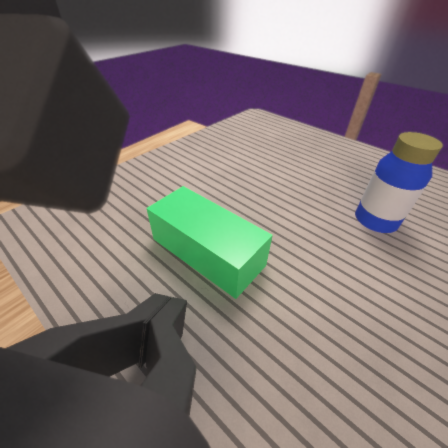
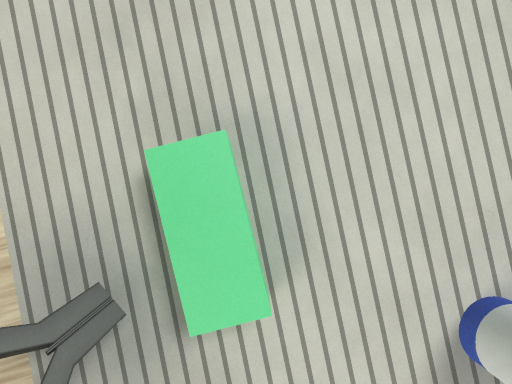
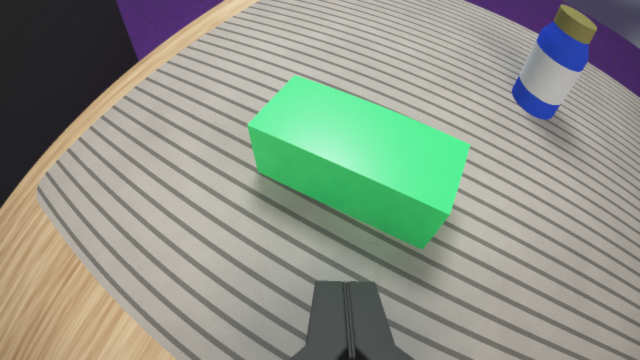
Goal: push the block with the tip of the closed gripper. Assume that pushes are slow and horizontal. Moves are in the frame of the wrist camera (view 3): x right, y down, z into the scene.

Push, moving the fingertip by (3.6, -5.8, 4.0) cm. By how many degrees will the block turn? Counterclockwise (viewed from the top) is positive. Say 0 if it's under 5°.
51

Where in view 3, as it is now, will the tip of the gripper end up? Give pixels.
(412, 152)

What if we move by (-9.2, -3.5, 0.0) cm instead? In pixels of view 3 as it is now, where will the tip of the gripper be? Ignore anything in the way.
(110, 206)

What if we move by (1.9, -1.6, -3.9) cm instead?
(432, 301)

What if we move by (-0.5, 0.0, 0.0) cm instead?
(330, 305)

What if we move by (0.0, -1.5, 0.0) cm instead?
(343, 266)

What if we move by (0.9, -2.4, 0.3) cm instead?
(367, 240)
